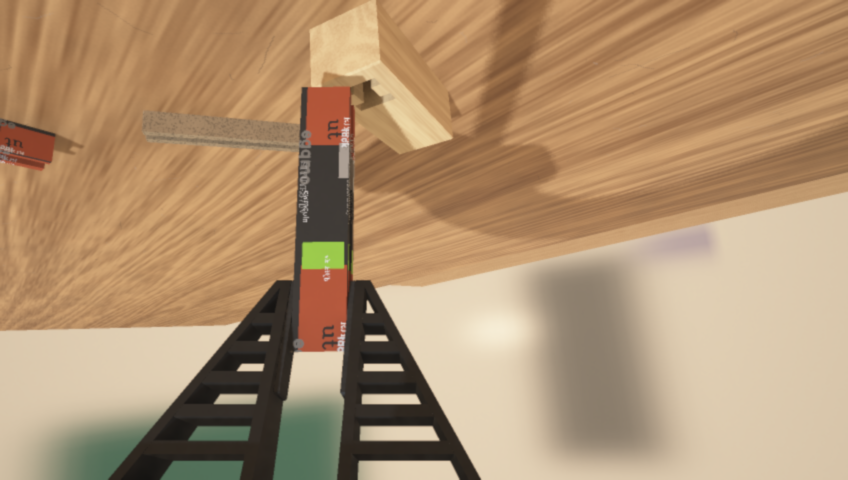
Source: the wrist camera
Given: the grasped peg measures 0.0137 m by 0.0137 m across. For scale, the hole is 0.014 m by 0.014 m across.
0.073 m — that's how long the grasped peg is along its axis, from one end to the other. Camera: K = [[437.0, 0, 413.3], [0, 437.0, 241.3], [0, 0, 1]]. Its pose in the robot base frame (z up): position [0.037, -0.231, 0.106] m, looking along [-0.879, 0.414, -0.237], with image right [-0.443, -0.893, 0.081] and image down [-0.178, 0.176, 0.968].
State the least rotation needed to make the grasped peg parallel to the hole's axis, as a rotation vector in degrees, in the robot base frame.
[4, 0, 0]
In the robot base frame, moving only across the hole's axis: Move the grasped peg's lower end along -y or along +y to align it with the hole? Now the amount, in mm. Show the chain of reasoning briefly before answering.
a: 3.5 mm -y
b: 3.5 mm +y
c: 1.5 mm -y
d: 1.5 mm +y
Move right ≈ 11.8 mm, along [-0.54, -0.84, 0.00]
Move to the far side ≈ 11.8 mm, along [-0.84, 0.54, 0.00]
y: 11.8 × -0.84 + 11.8 × 0.54 = -3.5 mm
=> a
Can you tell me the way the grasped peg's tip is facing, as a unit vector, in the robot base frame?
[-0.01, -0.07, -1.00]
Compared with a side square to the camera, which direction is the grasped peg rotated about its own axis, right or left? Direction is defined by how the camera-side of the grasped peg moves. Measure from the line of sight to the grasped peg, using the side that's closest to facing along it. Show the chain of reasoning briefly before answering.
Across its tip, its midline runs from (306, 99) to (352, 99)
Square to the camera, that would run from (306, 97) to (352, 101)
So it's rolled about 10° left
=> left
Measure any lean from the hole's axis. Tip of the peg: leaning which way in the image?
Right
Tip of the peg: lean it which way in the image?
Left
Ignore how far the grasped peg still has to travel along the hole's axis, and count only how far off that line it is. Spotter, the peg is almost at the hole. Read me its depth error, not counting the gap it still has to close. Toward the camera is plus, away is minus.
+11.8 mm
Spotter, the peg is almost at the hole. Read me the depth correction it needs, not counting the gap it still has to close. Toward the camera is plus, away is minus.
-11.8 mm
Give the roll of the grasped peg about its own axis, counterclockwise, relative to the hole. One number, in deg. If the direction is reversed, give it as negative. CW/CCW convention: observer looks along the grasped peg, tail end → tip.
-28
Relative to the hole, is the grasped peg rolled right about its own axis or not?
yes
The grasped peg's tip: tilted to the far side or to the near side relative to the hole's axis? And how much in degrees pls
2 degrees to the near side
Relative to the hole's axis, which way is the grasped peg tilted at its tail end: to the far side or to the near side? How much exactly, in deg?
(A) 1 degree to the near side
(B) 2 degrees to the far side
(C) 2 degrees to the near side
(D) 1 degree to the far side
B
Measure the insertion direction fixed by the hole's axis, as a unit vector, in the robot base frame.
[0.00, 0.00, -1.00]
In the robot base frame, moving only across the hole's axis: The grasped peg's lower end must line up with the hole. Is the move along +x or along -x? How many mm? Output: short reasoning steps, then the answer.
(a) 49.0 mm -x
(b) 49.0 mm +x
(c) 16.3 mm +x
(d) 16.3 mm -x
Move right ≈ 11.8 mm, along [-0.54, -0.84, 0.00]
Move to the far side ≈ 11.8 mm, along [-0.84, 0.54, 0.00]
x: 11.8 × -0.54 + 11.8 × -0.84 = -16.3 mm
=> d
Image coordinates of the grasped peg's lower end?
(329, 99)
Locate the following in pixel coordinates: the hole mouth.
(367, 95)
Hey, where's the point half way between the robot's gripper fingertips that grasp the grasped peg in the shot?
(325, 286)
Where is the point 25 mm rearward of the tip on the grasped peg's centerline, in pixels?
(327, 178)
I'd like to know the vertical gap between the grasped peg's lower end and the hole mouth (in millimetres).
8.8
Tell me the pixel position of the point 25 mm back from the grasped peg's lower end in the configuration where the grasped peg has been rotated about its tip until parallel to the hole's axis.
(332, 177)
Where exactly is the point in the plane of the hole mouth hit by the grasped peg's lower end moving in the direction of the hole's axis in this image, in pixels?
(328, 73)
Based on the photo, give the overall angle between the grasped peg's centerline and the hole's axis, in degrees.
4
